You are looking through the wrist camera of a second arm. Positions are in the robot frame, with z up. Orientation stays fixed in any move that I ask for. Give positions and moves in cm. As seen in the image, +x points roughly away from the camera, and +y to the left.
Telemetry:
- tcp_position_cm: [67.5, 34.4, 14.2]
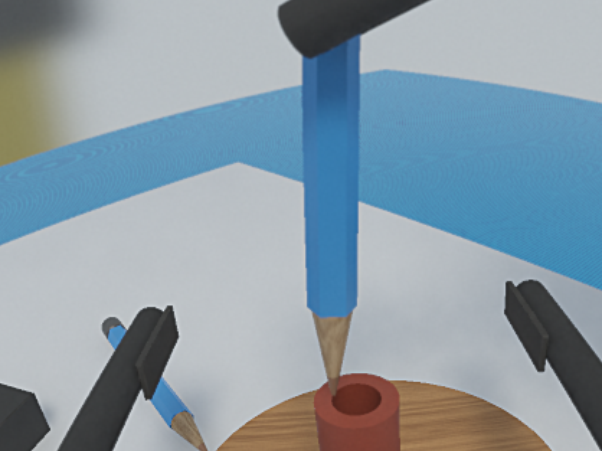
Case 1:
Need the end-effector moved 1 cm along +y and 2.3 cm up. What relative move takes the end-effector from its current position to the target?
[0.0, 1.0, 2.3]

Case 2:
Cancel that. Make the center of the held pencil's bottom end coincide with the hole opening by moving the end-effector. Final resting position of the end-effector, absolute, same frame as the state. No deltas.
[67.5, 33.9, 14.0]
